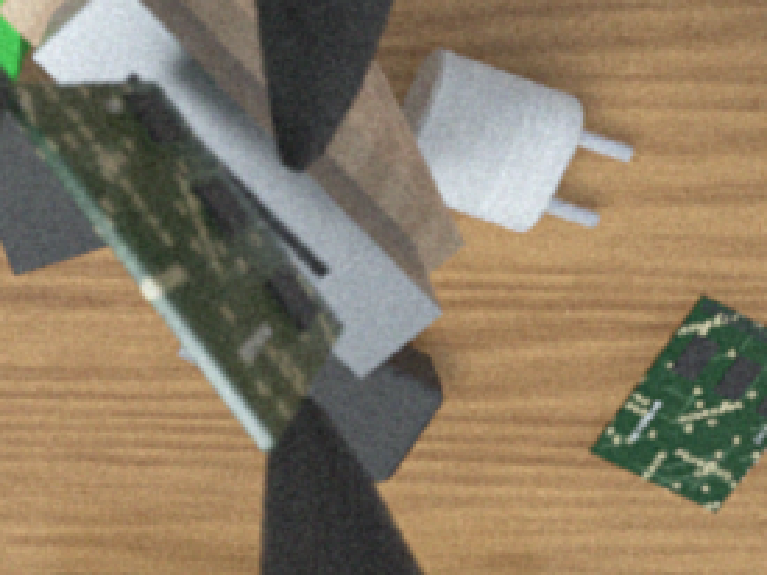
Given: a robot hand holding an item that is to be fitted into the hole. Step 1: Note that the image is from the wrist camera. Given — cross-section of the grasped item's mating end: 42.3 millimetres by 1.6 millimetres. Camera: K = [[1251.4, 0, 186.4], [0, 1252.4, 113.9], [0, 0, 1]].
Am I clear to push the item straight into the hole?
Not yet. Tilt the item's tail end 12° right and 18° farther from the camera, pivoting on its leading end. Turn it 3° counterclockwise, as seen from its tail end. Move the item 1.9 mm left and 1.1 mm farther from the camera. Then slide it straight in.
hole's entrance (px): (229, 180)
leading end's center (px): (245, 205)
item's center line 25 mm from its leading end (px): (203, 227)
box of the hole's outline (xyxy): [123, 74, 331, 281]
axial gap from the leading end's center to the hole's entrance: 12.2 mm
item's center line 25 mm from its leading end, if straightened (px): (253, 288)
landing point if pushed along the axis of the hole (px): (242, 172)
